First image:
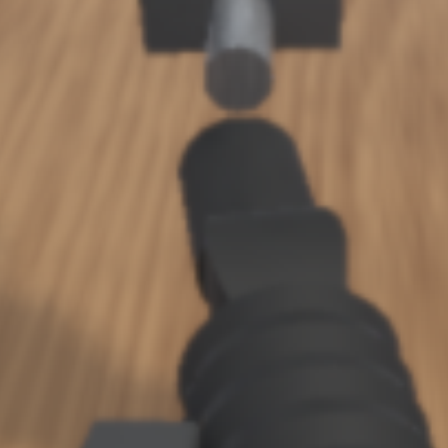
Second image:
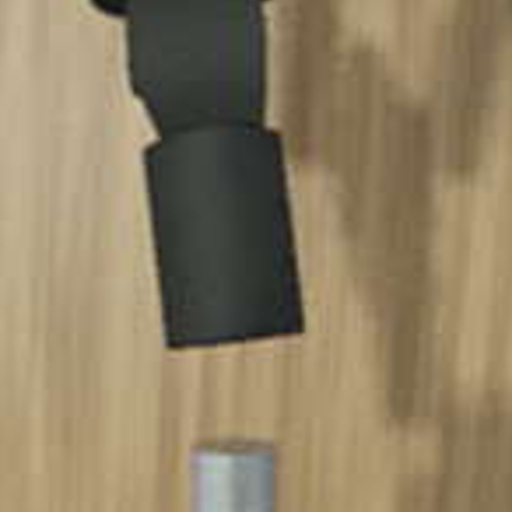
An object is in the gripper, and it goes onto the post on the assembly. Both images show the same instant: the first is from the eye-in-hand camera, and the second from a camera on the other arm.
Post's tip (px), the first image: [238, 80]
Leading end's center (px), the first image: [239, 167]
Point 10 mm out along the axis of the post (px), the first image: [236, 113]
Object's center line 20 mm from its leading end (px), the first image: [267, 280]
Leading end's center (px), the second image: [236, 342]
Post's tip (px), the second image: [235, 446]
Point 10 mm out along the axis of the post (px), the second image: [235, 328]
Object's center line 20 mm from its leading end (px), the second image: [209, 124]
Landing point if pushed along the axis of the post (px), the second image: [235, 430]
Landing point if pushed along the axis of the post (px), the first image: [240, 138]
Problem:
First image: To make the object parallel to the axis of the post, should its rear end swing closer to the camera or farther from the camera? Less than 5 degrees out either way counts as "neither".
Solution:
Closer
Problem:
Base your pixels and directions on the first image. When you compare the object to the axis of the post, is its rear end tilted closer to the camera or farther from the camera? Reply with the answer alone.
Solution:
Farther
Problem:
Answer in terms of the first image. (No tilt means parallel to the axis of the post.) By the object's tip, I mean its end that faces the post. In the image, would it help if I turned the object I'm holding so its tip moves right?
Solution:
Yes
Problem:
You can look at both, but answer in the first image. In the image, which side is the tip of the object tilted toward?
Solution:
Left
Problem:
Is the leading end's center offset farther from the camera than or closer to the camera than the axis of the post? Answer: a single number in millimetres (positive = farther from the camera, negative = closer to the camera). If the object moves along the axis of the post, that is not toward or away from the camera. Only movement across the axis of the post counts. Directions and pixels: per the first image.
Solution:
6.7
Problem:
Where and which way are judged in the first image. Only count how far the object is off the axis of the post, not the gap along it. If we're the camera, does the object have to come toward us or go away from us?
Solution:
toward us
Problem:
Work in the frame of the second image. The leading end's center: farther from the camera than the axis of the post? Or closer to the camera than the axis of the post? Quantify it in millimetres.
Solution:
6.7 mm farther
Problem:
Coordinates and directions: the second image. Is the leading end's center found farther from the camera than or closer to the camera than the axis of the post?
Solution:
Farther
